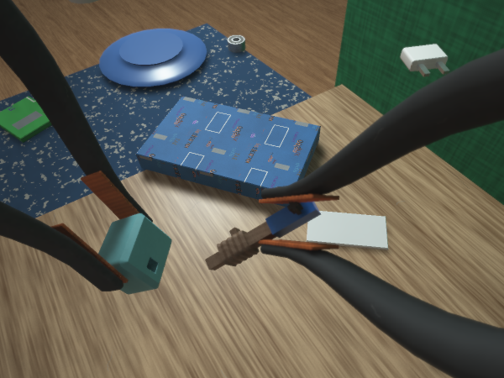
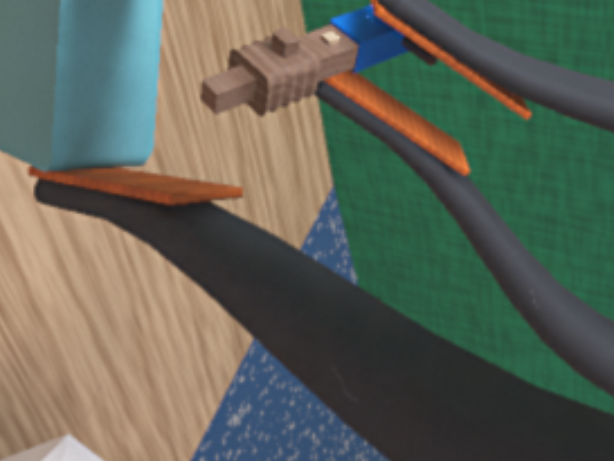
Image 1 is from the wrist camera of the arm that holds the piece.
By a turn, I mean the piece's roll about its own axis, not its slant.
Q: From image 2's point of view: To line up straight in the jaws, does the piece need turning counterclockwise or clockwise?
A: Clockwise
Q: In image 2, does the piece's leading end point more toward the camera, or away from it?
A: Toward
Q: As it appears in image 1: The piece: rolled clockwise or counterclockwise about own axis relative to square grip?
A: Clockwise
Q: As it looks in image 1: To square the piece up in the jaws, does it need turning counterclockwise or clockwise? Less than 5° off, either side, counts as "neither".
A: Counterclockwise
